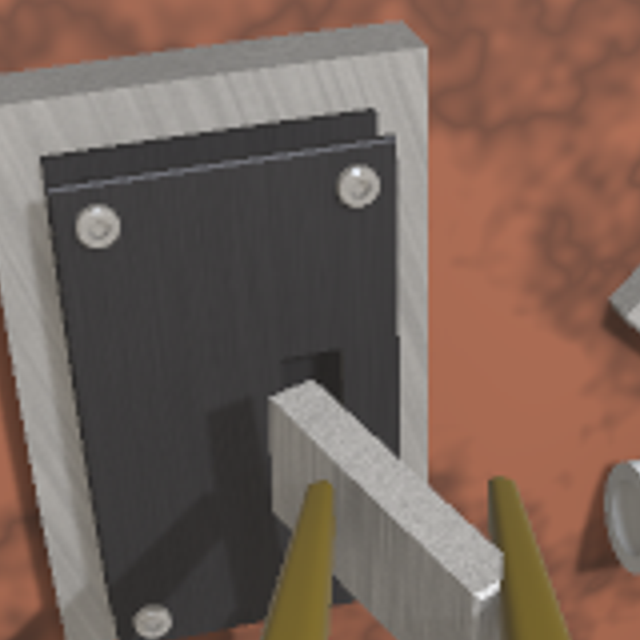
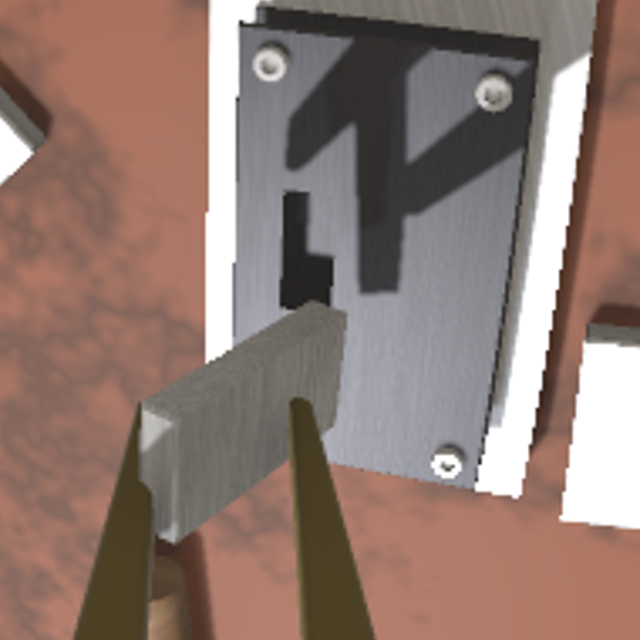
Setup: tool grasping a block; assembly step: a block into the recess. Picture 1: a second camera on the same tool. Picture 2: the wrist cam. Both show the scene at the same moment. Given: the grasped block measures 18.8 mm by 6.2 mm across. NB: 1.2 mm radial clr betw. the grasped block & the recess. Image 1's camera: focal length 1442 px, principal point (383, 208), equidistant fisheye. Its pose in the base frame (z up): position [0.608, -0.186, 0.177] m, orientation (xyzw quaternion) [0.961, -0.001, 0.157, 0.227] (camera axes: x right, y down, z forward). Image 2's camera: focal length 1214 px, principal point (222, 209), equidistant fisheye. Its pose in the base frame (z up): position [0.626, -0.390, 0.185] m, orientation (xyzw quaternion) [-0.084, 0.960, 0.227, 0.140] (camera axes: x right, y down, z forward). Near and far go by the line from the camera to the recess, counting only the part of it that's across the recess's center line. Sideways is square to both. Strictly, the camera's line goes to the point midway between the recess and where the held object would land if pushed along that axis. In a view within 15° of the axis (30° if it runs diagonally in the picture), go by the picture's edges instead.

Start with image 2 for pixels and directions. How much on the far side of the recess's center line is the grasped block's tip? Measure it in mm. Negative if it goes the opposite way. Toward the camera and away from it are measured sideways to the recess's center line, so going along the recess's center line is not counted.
5.7

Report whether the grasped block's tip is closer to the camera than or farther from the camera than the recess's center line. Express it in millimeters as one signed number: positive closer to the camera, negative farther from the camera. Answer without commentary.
-5.7

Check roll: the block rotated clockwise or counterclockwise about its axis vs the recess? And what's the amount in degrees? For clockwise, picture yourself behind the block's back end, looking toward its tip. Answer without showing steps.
0.0°

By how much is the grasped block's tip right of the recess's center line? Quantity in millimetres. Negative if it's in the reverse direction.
9.8

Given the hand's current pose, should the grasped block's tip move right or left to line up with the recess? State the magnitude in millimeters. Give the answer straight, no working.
Left, 9.8 mm

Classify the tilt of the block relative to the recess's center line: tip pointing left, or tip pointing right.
Right
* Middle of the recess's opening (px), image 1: (315, 418)
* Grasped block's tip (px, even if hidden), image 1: (289, 444)
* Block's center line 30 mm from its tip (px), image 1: (438, 590)
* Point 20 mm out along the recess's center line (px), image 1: (357, 506)
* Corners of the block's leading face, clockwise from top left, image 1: (271, 396), (305, 382), (306, 488), (274, 502)
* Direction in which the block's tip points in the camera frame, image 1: [-0.59, -0.44, 0.68]
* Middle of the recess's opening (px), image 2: (307, 254)
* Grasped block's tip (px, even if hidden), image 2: (326, 362)
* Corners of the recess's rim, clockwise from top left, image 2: (284, 189), (338, 197), (330, 316), (279, 307)
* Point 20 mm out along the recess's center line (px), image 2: (273, 316)
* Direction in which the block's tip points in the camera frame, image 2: [0.59, -0.26, 0.76]
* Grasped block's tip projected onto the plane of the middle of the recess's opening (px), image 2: (349, 309)
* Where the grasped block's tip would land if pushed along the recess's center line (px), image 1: (259, 375)

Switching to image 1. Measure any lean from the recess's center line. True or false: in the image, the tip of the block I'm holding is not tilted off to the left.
False

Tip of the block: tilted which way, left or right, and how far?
16.2° to the left
